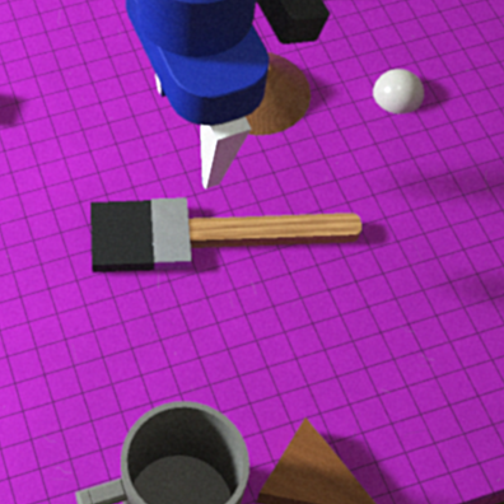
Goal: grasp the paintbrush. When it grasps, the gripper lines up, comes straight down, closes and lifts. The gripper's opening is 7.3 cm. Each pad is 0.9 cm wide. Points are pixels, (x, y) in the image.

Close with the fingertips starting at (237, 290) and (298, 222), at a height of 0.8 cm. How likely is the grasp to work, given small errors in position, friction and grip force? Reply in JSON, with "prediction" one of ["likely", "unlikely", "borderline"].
{"prediction": "unlikely"}
